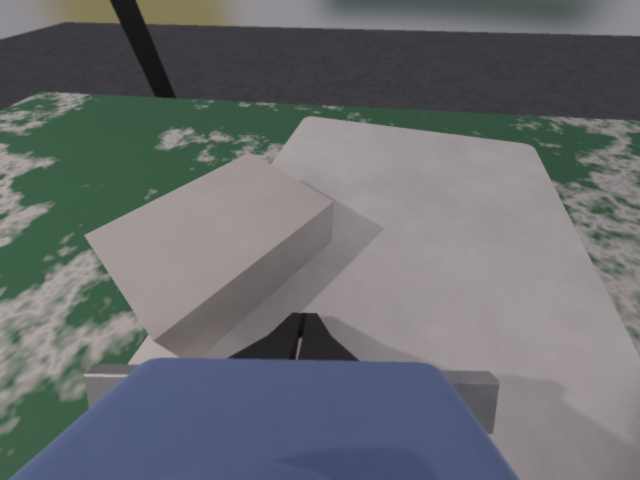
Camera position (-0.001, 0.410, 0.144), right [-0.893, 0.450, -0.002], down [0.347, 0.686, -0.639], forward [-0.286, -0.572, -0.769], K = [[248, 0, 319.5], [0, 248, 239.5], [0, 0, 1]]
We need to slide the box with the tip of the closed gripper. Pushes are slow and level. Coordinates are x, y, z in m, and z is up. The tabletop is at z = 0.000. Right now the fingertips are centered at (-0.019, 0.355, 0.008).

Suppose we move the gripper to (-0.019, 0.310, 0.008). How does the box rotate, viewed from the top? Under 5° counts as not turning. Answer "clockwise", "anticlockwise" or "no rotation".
anticlockwise

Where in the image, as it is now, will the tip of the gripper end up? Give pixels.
(276, 258)

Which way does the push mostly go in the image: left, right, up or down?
up

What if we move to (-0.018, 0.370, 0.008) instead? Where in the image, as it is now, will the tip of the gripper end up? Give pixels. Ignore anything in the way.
(314, 340)
